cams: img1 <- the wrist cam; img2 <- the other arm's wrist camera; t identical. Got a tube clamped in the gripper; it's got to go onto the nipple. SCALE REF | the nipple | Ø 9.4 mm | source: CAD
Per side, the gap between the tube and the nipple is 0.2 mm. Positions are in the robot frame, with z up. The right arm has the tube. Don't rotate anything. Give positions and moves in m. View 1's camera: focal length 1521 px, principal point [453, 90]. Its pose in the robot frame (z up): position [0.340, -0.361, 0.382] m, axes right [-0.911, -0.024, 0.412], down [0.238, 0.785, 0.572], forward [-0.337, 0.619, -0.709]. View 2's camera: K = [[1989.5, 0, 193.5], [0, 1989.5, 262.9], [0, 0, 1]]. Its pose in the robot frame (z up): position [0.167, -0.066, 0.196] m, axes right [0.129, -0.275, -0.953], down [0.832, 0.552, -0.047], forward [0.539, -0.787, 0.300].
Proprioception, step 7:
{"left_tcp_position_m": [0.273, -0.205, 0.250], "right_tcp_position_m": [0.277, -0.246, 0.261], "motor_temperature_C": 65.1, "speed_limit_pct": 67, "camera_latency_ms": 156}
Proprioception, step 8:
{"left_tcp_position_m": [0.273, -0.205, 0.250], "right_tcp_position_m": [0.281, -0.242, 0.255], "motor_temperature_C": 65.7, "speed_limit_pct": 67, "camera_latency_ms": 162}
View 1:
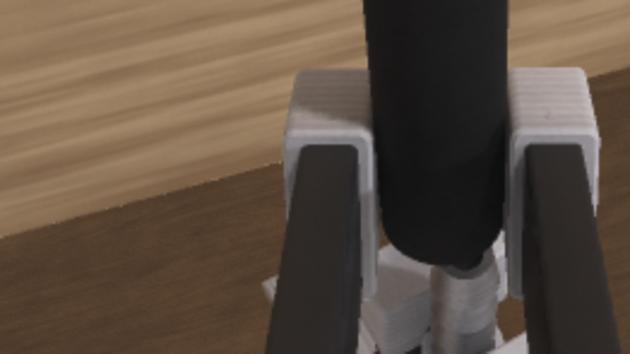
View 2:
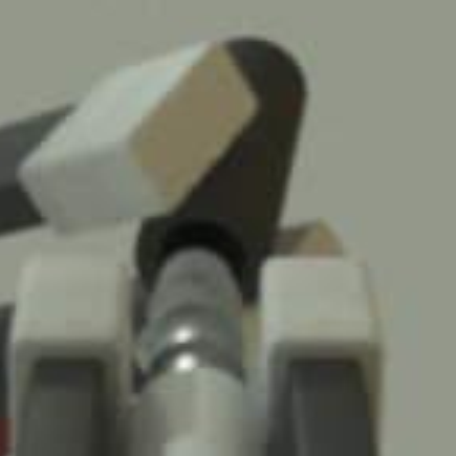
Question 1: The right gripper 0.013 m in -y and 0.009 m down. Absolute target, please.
[0.281, -0.255, 0.246]
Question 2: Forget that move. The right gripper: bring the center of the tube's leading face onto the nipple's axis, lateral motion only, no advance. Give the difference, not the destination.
[-0.003, 0.000, 0.000]
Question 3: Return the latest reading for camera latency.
162 ms
